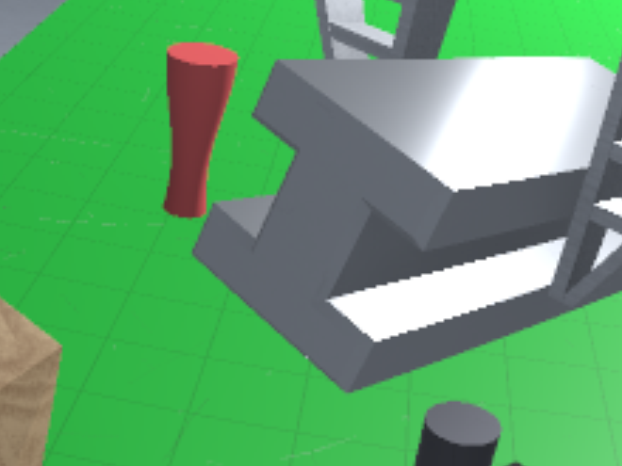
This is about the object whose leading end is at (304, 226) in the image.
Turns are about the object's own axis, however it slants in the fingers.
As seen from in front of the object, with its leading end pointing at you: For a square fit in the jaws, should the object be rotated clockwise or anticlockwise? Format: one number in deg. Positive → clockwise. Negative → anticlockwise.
-10
